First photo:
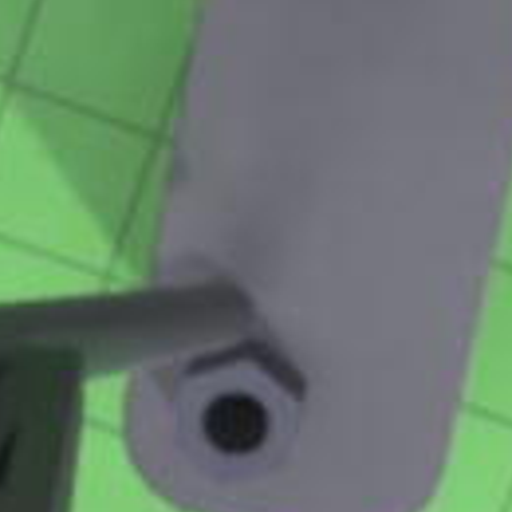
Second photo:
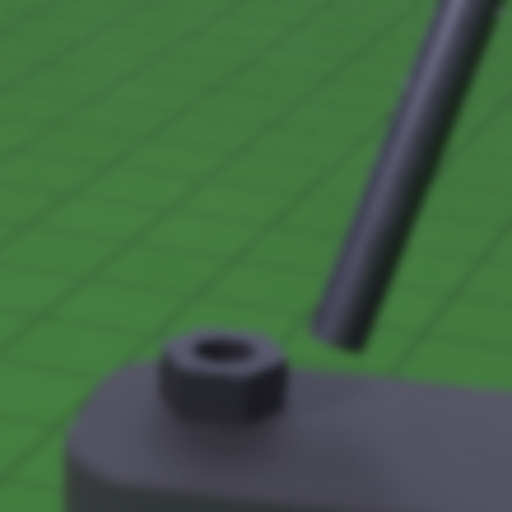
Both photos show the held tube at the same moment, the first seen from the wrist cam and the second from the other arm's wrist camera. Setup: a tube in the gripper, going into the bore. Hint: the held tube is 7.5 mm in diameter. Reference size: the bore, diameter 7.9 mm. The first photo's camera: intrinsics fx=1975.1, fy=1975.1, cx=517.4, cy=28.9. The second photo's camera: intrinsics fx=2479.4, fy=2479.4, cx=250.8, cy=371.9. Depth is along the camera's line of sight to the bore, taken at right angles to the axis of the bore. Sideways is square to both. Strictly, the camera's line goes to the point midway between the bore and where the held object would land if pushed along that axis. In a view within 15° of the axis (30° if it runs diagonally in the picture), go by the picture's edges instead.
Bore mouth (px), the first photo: (235, 423)
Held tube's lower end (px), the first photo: (220, 314)
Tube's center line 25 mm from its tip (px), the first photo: (167, 324)
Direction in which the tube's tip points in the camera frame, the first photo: [0.06, 0.11, 0.99]
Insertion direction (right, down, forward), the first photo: [0.00, -0.20, 0.98]
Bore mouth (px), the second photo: (224, 350)
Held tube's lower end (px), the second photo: (336, 340)
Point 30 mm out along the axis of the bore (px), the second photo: (235, 111)
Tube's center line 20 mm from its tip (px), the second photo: (396, 189)
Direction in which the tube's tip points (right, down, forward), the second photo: [-0.35, 0.89, 0.29]
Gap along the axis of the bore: 0.13 cm
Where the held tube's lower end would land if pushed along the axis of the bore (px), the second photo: (335, 350)
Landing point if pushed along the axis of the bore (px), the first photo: (222, 310)

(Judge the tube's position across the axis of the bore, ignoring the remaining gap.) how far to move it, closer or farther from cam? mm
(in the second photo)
closer, 2.0 mm

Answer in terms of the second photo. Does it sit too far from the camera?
Yes.

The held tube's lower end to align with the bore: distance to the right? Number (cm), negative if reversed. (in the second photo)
-1.35

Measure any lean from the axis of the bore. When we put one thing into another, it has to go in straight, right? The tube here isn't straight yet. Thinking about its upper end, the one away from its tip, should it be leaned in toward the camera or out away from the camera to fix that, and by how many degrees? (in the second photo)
In toward the camera, 5.1 degrees.

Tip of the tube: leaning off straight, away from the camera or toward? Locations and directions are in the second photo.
Toward

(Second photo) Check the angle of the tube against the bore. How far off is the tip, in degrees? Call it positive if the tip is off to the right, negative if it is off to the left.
-17.6°

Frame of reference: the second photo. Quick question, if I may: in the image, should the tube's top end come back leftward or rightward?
It should come back 17.6° leftward.

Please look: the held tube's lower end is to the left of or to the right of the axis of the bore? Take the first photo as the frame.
Left
